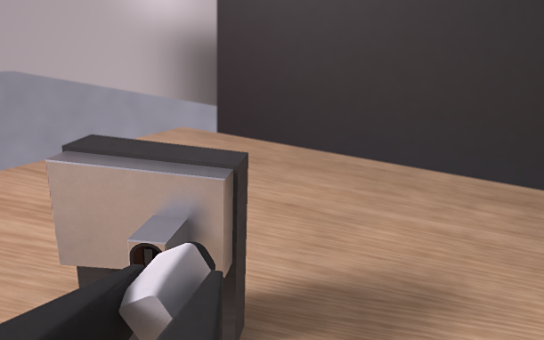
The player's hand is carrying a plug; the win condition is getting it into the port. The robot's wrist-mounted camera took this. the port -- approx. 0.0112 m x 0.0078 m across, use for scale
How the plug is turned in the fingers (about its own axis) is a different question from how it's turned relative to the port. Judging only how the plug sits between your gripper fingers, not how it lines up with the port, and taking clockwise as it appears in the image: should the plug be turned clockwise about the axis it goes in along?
Yes
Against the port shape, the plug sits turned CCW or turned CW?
CCW
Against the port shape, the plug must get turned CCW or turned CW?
CW
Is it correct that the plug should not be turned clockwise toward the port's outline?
No
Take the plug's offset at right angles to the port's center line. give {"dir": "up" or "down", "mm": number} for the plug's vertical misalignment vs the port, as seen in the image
{"dir": "up", "mm": 8}
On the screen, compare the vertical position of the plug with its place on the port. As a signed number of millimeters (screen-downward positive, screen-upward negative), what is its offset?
-8 mm
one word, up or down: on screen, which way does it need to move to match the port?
down
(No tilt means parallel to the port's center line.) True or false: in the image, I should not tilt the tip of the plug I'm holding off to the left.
False
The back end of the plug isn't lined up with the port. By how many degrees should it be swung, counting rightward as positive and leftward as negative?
+2°
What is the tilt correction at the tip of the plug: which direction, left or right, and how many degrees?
Left, 2°
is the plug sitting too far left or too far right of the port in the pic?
too far right
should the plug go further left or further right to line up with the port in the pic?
further left
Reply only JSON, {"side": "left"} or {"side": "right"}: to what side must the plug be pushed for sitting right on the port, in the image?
{"side": "left"}
